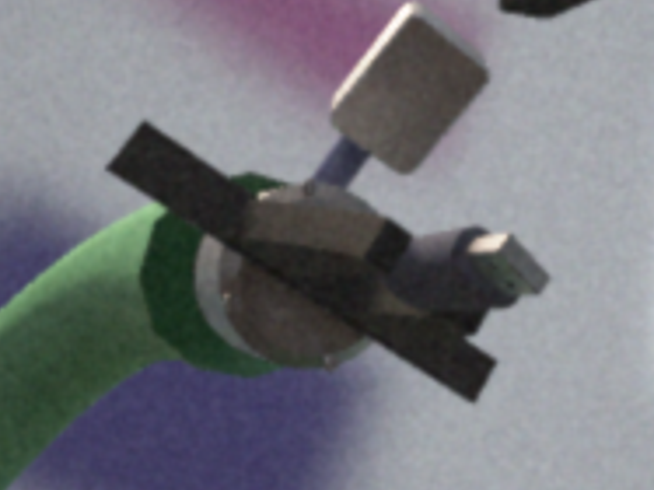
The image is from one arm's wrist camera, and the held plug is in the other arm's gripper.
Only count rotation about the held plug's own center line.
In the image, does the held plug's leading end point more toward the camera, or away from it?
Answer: Toward
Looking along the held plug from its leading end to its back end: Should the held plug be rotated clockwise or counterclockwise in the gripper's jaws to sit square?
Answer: Counterclockwise
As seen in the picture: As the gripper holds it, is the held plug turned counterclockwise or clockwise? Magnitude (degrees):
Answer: Clockwise, 10°
